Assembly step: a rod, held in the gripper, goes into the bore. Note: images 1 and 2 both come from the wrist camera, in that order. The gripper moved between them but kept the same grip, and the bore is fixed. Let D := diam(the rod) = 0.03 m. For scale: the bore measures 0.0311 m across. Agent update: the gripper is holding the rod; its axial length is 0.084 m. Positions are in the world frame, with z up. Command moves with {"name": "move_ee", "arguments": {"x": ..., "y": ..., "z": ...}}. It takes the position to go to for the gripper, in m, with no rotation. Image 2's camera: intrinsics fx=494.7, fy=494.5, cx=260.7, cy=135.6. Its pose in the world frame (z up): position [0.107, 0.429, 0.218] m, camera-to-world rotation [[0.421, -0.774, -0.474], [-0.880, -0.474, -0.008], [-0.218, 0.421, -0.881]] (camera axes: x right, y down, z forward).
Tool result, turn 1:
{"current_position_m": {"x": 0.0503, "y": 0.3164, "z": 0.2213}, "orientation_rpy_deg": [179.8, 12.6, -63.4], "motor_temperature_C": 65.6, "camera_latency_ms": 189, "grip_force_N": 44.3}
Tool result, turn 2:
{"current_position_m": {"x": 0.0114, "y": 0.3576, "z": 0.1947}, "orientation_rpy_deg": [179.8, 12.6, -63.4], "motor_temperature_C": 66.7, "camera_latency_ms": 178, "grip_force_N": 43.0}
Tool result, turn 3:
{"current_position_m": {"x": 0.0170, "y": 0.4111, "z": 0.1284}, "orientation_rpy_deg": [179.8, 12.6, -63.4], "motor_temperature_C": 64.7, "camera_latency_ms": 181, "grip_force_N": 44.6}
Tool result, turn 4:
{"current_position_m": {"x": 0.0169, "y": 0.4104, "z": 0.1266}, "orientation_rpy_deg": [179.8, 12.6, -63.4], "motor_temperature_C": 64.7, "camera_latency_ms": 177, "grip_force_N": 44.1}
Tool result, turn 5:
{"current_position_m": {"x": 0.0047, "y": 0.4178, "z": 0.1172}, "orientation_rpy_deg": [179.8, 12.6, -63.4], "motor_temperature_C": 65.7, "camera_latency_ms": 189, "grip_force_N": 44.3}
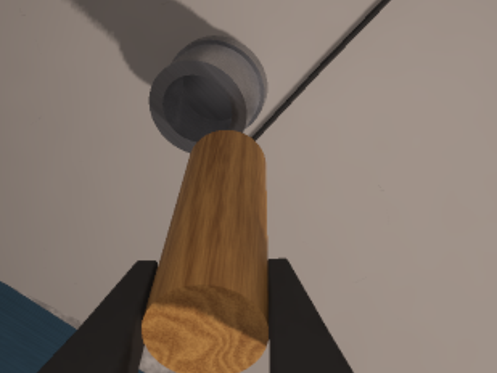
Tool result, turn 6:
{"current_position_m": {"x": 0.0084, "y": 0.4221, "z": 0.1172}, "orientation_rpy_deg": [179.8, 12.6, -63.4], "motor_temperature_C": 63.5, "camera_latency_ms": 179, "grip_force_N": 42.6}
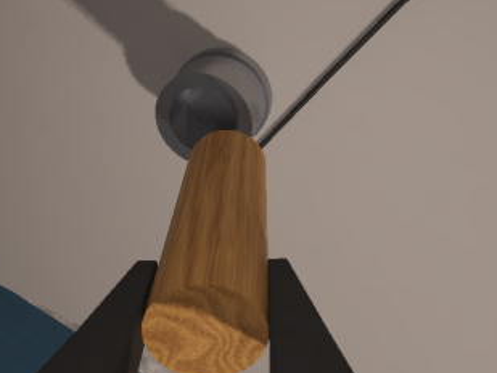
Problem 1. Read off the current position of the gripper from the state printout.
{"x": 0.0084, "y": 0.4221, "z": 0.1172}

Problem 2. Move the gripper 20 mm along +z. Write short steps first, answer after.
Now at {"x": 0.0084, "y": 0.4221, "z": 0.1172}
Move by {"x": 0.0000, "y": 0.0000, "z": 0.0200}
x: 0.0084 + 0.0000 = 0.0084
y: 0.4221 + 0.0000 = 0.4221
z: 0.1172 + 0.0200 = 0.1372
Final answer: {"name": "move_ee", "arguments": {"x": 0.0084, "y": 0.4221, "z": 0.1372}}

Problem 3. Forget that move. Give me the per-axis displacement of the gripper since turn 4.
{"x": -0.0085, "y": 0.0117, "z": -0.0094}
